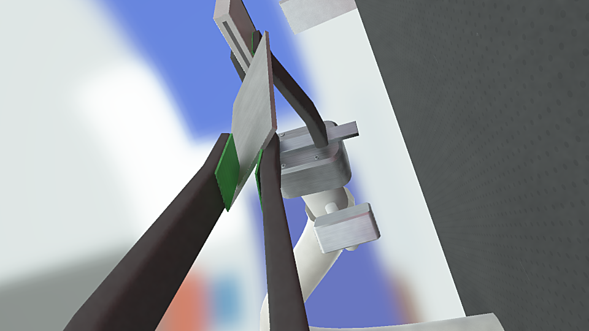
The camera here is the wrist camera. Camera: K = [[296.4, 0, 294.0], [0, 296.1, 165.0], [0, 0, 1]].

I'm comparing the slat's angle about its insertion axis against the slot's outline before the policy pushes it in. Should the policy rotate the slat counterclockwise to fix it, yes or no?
Yes.
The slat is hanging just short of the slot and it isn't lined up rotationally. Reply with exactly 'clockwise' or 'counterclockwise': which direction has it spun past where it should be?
clockwise
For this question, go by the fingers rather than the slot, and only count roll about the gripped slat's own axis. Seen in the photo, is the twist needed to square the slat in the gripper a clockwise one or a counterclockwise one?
It's a counterclockwise twist.
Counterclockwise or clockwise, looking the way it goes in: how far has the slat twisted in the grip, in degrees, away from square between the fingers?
clockwise, 31 degrees
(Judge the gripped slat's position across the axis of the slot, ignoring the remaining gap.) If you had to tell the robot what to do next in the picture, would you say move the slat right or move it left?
I'd say move it left.
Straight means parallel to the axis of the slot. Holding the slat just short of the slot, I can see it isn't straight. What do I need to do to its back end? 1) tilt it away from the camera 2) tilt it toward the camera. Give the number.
1
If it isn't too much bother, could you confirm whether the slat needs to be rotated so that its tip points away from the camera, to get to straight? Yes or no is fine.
No
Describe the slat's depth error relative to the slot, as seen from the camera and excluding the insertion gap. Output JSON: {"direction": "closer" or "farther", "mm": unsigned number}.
{"direction": "farther", "mm": 1.4}
